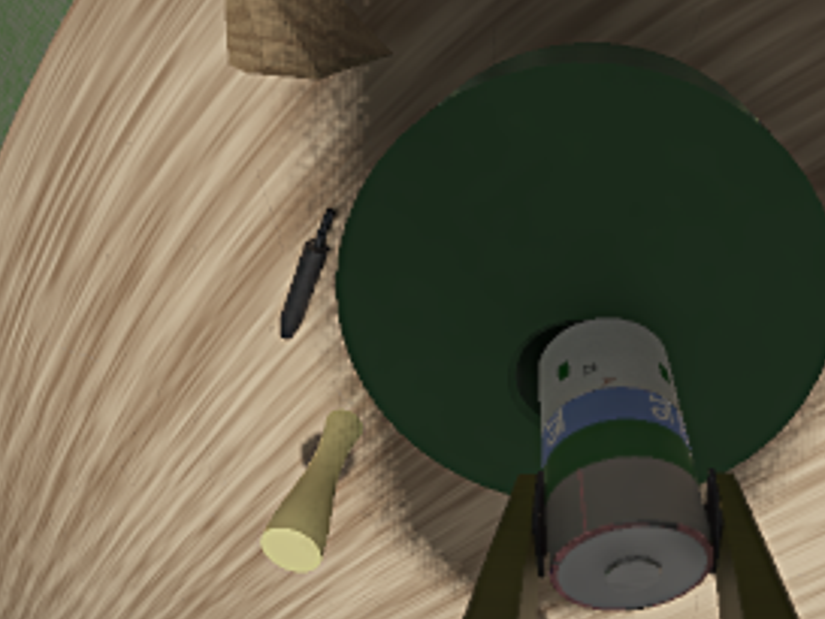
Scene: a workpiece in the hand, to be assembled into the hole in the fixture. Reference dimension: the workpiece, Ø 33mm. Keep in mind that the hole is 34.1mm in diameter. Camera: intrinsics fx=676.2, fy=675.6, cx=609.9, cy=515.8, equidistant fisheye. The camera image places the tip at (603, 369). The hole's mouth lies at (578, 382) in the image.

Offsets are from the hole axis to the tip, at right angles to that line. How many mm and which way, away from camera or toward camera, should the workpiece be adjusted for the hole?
7 mm away from the camera.
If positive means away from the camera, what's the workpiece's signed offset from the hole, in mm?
-7 mm
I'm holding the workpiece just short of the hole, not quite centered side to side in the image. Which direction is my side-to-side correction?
Leftward.
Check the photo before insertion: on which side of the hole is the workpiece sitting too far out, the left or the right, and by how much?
The right, 6 mm
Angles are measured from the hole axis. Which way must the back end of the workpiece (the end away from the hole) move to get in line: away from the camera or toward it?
Toward it
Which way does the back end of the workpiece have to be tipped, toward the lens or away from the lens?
Toward the lens
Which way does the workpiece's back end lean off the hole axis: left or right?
right
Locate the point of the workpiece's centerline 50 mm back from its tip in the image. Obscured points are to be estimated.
(626, 526)
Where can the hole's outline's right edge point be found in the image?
(642, 384)
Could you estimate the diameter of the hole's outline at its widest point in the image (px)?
127 px
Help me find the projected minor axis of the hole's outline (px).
105 px
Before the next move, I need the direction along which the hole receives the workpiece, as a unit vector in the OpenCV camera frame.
[0.00, -0.71, 0.70]
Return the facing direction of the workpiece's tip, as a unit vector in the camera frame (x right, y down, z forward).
[-0.10, -0.79, 0.60]
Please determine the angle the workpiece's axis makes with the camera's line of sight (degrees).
41°
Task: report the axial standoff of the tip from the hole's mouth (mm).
4 mm
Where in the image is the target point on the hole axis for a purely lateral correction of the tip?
(577, 390)
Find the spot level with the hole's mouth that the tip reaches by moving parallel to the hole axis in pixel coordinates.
(603, 361)
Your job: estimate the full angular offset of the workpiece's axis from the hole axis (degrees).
9°
